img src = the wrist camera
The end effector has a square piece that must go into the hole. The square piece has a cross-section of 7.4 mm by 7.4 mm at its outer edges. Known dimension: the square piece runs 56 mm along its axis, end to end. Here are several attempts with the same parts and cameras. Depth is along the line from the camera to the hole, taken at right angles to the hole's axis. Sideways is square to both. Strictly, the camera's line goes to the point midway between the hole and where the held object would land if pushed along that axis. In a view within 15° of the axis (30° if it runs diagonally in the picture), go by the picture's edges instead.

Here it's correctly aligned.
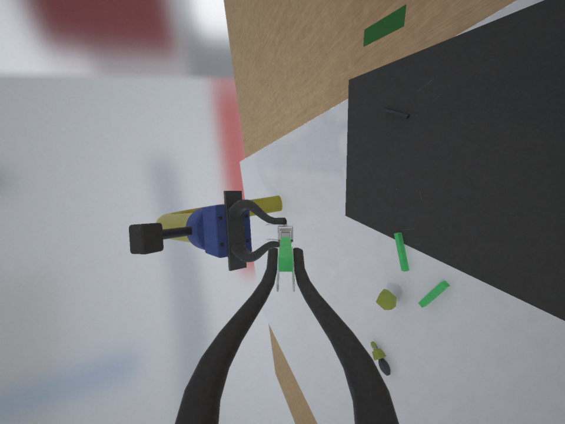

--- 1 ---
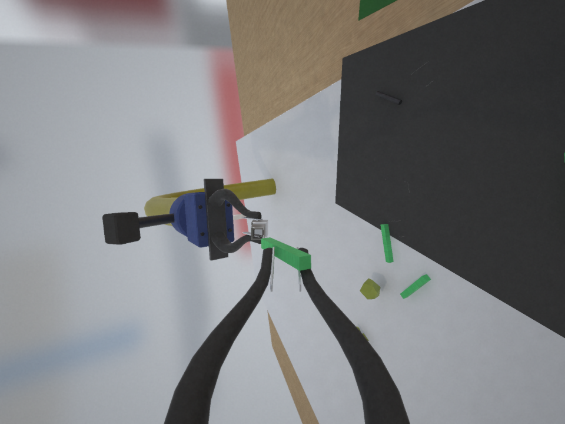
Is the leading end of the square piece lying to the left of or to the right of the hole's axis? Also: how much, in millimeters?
8.4 mm right
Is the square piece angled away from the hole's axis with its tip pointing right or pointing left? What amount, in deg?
23° left
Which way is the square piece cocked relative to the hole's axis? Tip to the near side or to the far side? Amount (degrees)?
15° to the far side
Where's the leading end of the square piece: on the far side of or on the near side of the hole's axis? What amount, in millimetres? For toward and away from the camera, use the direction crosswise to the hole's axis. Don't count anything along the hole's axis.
0.2 mm to the far side
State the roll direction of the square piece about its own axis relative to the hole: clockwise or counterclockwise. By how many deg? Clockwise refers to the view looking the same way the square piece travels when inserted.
1° counterclockwise
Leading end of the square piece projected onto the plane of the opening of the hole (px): [267, 237]
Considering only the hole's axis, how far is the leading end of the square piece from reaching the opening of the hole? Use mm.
Unclear at this size: roughly 9 to 29 mm. A closer look would settle it.

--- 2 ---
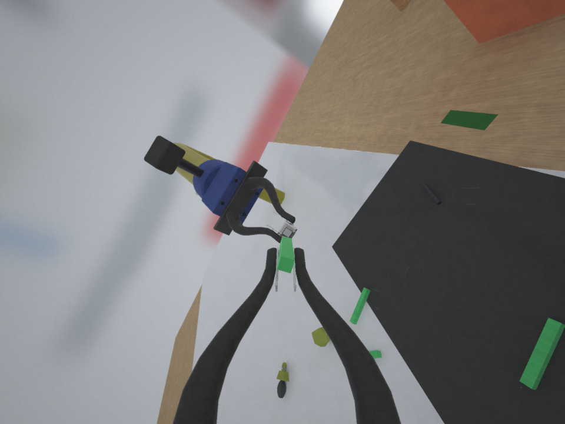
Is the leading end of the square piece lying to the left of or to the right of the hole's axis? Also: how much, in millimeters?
1.6 mm left
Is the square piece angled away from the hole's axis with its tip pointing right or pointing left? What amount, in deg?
0°
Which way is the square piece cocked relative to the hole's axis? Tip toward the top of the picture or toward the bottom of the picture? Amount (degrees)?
0°
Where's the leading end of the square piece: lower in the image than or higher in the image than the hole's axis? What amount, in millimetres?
1.6 mm lower
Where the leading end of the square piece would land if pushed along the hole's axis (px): [285, 235]
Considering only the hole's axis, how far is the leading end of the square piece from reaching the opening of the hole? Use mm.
Unclear from nearly end-on: roughly 20 to 41 mm. A look from the side would settle it.

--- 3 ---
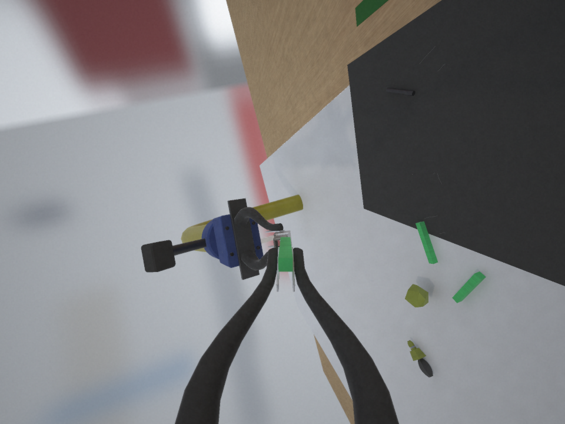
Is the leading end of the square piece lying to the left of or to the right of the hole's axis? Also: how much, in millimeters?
2.5 mm right
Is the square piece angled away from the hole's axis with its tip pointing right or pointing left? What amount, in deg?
6° left
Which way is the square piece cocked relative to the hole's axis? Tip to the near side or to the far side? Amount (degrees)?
4° to the far side
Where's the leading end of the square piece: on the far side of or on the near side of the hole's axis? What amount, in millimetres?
6.2 mm to the near side
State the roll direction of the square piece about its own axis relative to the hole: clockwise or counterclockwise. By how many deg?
7° clockwise
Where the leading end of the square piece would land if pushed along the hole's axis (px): [286, 239]
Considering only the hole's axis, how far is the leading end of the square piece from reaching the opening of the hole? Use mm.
Unclear at this size: roughly 3 to 23 mm. A closer look would settle it.

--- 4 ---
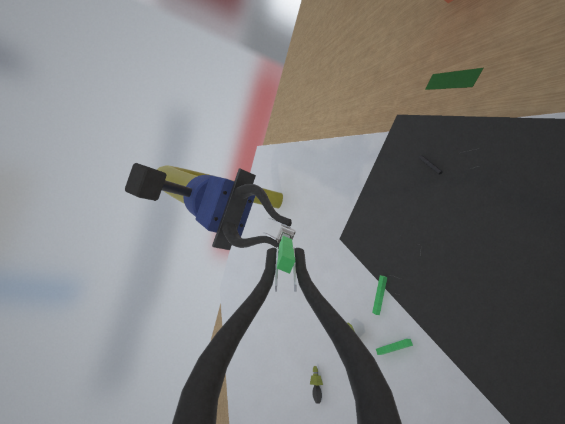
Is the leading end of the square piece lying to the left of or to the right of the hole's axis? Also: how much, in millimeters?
0.1 mm right
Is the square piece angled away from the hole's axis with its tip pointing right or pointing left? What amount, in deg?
0°
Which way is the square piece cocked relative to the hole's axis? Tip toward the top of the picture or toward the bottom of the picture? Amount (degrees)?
0°
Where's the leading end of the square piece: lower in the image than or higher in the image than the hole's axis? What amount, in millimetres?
0.0 mm
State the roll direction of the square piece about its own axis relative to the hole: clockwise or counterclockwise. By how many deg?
0°
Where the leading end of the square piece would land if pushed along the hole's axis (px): [285, 239]
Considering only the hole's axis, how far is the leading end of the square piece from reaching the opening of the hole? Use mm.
Unclear from nearly end-on: roughly 6 to 25 mm. A look from the side would settle it.

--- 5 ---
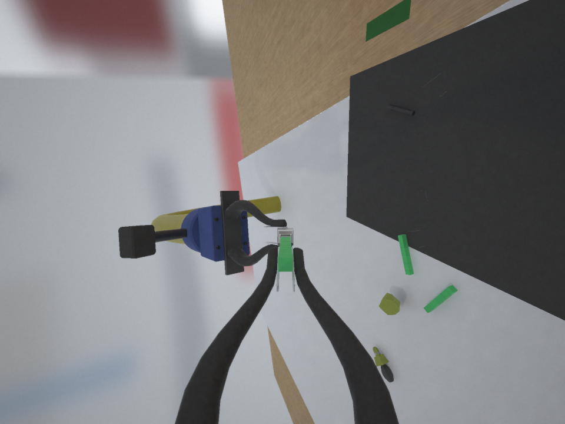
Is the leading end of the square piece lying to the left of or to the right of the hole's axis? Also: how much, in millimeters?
0.0 mm
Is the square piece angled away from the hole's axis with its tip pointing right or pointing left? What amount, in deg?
0°
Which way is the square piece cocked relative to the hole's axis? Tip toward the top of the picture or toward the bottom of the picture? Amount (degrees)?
0°
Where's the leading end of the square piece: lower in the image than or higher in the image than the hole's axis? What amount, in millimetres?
0.1 mm lower
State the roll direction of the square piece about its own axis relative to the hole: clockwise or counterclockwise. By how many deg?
0°
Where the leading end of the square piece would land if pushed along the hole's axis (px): [285, 241]
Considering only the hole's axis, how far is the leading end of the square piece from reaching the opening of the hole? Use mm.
Unclear from nearly end-on: roughly 0 to 18 mm. A look from the side would settle it.

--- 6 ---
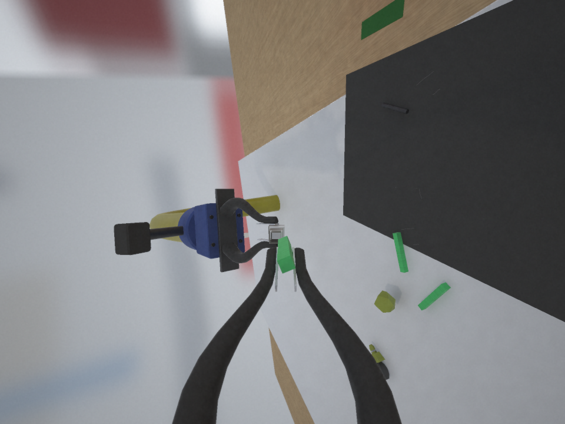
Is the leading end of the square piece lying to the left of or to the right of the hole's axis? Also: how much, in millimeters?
6.8 mm right
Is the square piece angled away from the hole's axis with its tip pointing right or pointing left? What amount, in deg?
1° left
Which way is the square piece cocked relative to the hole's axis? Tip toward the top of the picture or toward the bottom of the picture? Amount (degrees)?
0°
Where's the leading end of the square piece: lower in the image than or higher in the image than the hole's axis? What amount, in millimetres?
2.5 mm lower
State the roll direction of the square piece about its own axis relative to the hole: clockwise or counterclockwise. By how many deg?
22° counterclockwise
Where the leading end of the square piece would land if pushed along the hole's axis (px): [284, 240]
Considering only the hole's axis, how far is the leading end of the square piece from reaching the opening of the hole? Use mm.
Unclear from nearly end-on: roughly 2 to 21 mm. A look from the side would settle it.

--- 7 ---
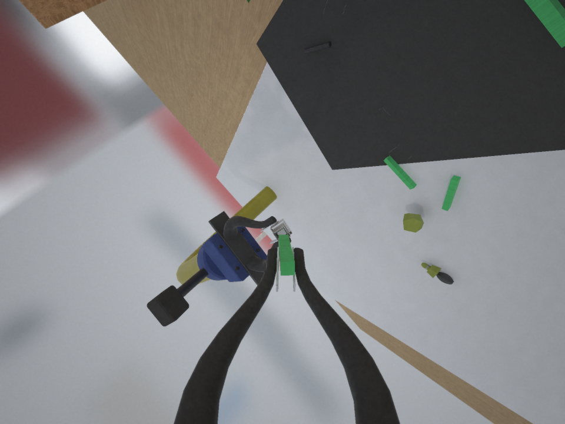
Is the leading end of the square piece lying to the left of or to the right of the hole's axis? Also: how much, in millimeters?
0.9 mm right
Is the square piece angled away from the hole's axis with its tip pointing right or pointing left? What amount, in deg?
0°
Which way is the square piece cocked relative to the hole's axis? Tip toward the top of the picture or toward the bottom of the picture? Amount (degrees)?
0°
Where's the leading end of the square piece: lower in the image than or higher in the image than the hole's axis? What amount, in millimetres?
1.2 mm lower
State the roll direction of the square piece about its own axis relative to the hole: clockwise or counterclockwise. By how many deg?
33° clockwise
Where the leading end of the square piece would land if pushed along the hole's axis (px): [283, 236]
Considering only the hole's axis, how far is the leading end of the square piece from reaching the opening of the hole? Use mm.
Unclear from nearly end-on: roughly 4 to 23 mm. A look from the side would settle it.
